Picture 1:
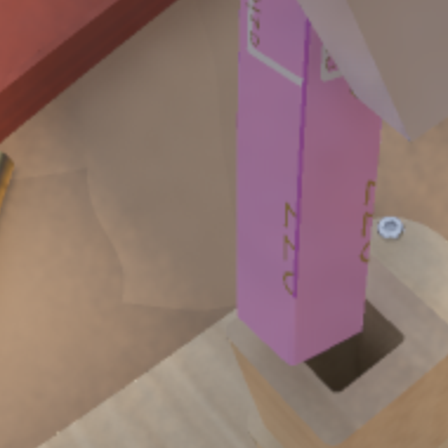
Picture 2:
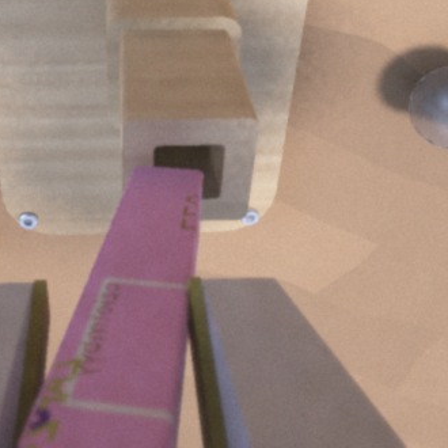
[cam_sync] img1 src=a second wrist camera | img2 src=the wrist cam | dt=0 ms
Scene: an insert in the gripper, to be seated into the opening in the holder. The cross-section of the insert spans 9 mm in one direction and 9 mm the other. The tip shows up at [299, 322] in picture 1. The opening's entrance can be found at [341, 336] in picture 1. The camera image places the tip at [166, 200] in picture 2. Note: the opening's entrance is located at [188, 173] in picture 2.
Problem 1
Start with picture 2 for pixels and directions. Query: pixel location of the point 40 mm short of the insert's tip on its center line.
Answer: [115, 412]
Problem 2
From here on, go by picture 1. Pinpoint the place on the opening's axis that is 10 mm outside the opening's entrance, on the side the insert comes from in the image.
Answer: [332, 285]
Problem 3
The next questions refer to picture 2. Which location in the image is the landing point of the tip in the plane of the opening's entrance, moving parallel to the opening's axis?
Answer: [165, 188]
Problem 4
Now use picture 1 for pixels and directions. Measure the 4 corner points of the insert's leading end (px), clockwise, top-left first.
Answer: [234, 314], [307, 281], [365, 328], [291, 367]
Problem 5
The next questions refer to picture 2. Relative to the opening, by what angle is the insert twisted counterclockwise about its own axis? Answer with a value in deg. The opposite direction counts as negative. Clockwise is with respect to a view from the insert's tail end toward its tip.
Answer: 0
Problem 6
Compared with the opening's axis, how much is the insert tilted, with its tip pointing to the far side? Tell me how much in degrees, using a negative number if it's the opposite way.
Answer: +20
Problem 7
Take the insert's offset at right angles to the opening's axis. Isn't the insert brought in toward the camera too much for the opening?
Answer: No
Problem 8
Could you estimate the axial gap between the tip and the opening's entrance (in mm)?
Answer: 2.3 mm
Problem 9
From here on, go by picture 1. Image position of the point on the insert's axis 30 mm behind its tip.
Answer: [314, 40]
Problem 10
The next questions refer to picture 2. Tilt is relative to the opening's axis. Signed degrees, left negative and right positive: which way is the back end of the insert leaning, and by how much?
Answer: -7°
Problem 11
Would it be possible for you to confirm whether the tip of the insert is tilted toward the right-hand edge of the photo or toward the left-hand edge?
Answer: It is tilted toward the right-hand edge.
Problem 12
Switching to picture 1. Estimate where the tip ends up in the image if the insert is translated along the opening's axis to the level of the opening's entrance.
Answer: [302, 332]
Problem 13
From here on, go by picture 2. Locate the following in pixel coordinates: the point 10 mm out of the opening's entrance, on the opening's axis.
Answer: [196, 226]
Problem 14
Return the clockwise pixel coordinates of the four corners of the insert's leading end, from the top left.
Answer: [133, 165], [203, 170], [199, 234], [132, 228]
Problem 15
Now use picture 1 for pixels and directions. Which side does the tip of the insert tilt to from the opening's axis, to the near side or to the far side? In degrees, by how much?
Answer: near side, 18°
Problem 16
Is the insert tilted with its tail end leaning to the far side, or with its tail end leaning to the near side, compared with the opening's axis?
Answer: far side
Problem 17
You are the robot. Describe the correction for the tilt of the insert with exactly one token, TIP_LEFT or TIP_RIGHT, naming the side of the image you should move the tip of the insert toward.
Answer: TIP_RIGHT
